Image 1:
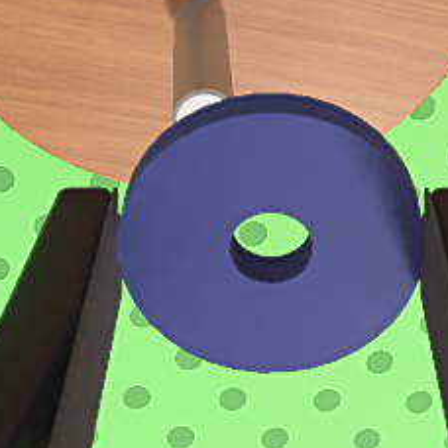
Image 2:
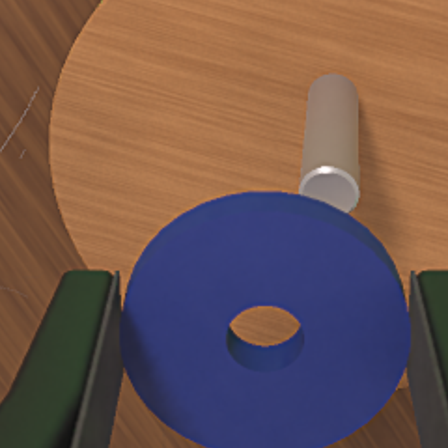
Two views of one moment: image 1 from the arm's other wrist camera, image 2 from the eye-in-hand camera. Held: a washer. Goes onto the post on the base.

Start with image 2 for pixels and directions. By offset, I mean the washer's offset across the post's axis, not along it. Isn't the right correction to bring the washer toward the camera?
Yes
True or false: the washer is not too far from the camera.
False
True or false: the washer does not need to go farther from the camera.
True
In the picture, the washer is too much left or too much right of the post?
Too much left
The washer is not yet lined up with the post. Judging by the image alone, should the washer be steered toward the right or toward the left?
Toward the right
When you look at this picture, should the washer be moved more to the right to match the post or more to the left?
right
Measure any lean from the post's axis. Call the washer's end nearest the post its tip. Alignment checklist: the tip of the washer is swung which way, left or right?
left
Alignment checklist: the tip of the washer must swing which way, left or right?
right
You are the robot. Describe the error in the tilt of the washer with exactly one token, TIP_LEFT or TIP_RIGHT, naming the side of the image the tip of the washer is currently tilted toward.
TIP_LEFT
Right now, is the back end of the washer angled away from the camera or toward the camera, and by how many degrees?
Toward the camera, 1.6 degrees
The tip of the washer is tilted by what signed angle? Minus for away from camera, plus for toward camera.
-1.6°
